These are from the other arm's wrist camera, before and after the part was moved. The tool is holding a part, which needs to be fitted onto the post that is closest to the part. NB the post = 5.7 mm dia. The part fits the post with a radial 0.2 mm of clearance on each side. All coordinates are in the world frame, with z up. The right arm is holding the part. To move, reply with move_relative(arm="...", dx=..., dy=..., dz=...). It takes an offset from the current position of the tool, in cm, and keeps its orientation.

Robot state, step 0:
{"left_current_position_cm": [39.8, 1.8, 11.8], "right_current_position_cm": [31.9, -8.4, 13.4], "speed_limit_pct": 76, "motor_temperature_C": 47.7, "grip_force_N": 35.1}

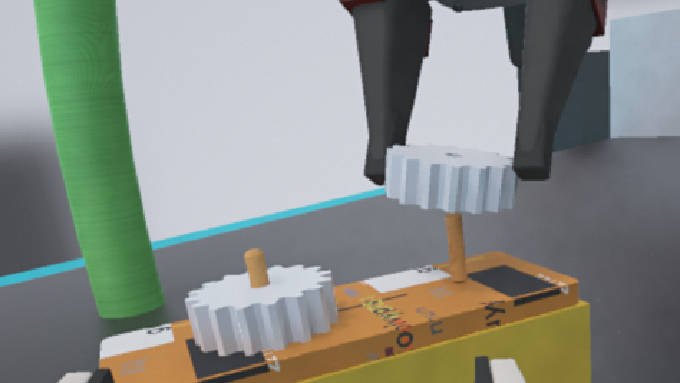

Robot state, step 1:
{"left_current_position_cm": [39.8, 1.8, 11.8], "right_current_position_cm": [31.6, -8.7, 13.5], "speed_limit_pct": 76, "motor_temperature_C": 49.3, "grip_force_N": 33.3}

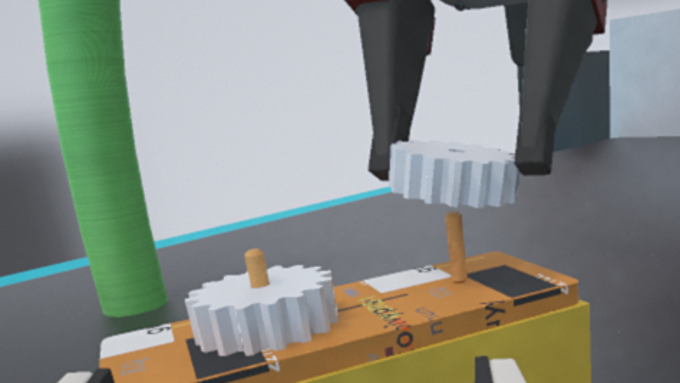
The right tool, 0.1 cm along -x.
move_relative(arm="right", dx=-0.1, dy=0.0, dz=0.0)
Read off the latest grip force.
33.3 N
